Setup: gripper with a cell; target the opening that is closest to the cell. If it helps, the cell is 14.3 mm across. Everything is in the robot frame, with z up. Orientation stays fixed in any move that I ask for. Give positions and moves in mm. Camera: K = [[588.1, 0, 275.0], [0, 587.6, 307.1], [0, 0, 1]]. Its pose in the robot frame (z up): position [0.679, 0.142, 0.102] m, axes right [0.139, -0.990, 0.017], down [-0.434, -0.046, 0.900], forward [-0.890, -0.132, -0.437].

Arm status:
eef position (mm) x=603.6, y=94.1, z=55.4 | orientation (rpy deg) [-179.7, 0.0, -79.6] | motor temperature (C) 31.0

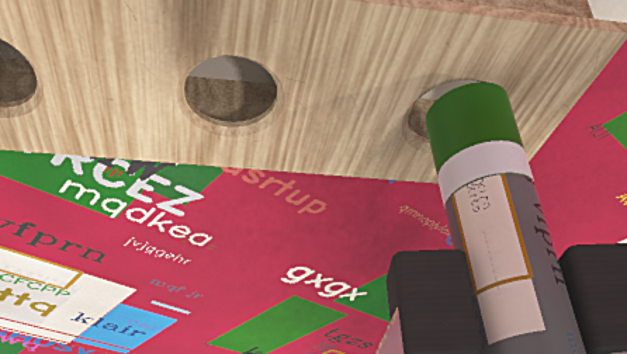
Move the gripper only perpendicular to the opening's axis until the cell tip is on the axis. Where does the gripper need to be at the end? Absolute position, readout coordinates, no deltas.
x=597.8, y=93.3, z=55.4
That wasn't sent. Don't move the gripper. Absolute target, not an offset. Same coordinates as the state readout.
x=603.6, y=94.1, z=55.4
